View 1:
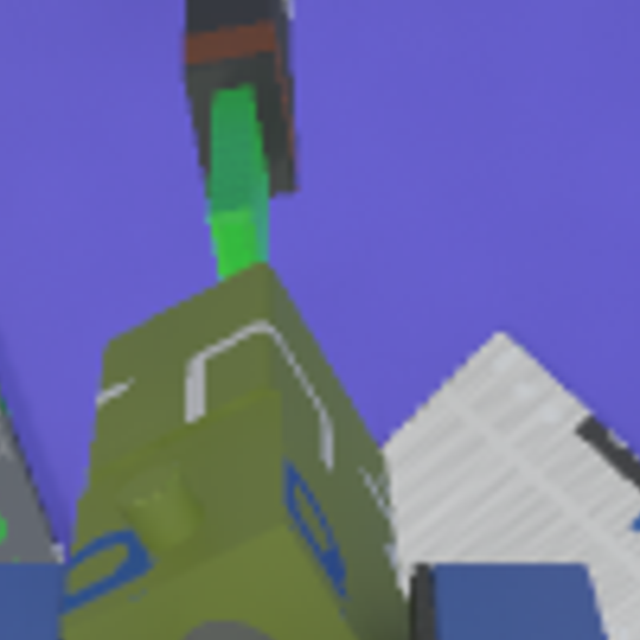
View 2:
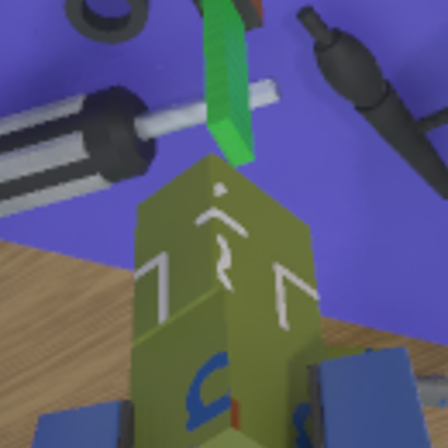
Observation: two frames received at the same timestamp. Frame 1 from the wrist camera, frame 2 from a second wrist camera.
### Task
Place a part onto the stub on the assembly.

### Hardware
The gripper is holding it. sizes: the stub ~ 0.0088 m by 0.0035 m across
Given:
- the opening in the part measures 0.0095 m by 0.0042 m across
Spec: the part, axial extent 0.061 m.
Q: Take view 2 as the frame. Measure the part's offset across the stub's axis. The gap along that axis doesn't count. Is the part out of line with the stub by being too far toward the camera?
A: Yes
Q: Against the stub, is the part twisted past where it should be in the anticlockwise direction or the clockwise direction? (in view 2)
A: anticlockwise
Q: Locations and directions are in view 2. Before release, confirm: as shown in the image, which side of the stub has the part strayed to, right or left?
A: Left
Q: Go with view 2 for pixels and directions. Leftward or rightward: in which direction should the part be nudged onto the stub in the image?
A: Rightward
